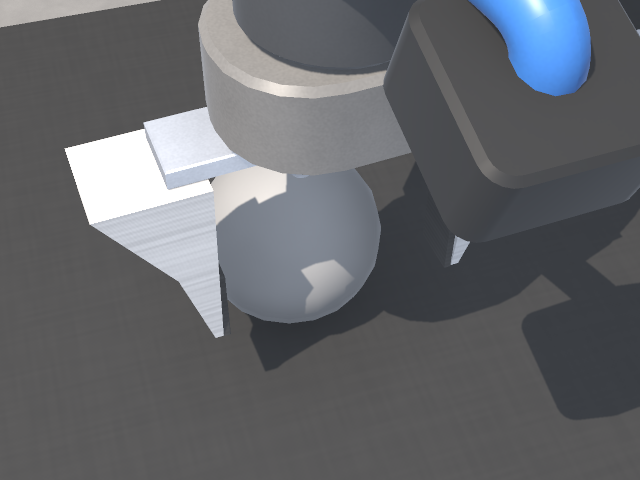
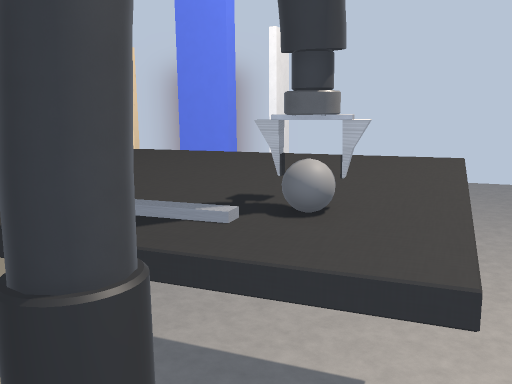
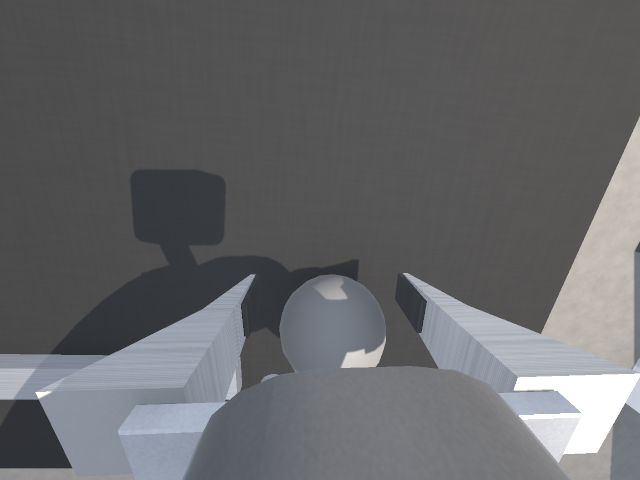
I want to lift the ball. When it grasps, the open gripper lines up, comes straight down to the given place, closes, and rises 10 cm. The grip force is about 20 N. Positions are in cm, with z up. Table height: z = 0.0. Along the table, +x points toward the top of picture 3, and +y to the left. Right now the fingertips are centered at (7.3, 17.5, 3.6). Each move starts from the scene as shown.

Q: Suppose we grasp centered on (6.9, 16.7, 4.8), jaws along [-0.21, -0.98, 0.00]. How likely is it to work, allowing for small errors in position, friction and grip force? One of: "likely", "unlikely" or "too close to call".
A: unlikely

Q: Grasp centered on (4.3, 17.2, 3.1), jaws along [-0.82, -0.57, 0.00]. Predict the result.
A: It's held firmly, and lifts cleanly.

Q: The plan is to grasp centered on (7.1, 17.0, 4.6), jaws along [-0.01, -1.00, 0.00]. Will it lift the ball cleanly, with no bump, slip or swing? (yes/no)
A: no
